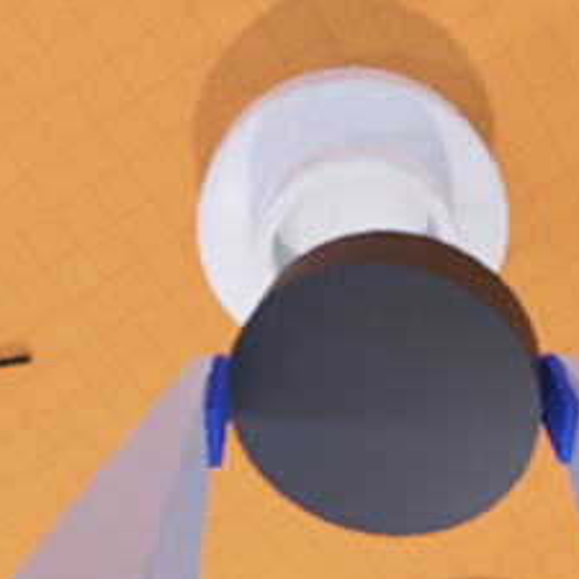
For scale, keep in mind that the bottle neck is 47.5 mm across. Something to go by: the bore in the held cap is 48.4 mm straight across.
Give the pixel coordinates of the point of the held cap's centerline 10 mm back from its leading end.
(383, 398)
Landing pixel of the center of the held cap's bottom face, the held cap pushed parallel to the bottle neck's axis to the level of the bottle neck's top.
(373, 255)
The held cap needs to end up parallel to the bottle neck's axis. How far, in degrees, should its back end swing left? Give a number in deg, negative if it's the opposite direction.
-13.4
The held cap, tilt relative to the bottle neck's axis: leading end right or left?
right
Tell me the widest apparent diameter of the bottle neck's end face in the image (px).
201
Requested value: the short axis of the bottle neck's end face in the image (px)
183
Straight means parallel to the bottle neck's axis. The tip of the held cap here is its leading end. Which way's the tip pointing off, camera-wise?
Away from the camera.
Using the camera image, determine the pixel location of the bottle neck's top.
(357, 257)
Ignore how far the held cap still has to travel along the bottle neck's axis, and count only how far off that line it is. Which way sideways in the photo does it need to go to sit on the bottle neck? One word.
left
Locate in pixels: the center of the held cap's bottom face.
(392, 368)
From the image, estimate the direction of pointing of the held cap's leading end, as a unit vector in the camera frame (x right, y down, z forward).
[0.24, -0.51, 0.83]
